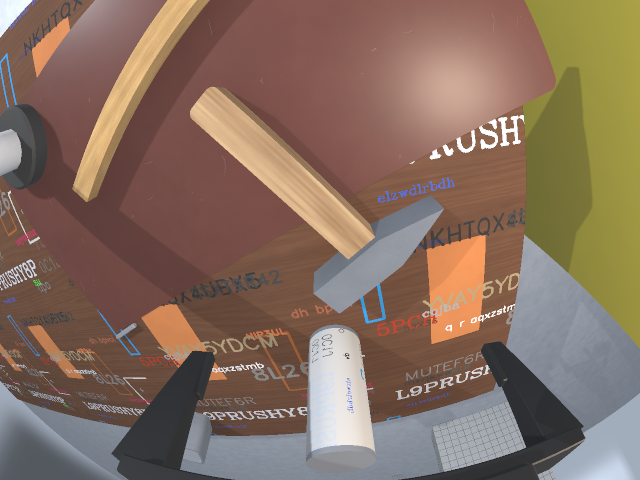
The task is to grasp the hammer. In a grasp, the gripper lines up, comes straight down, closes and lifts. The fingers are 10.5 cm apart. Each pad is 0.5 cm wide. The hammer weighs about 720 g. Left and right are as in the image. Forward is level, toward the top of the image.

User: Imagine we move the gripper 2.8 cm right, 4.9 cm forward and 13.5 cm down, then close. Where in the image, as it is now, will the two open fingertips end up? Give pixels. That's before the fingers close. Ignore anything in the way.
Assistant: (301, 152) and (444, 157)

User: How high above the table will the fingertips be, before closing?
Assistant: 1.2 cm

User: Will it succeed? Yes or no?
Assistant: No

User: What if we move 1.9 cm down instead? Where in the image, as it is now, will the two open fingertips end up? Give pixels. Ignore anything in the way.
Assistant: (226, 322) and (465, 316)

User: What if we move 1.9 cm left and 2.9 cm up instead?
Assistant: (144, 411) and (465, 416)

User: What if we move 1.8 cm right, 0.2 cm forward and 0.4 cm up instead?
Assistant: (258, 363) and (522, 344)

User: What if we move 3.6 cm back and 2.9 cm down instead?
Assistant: (243, 359) and (439, 354)
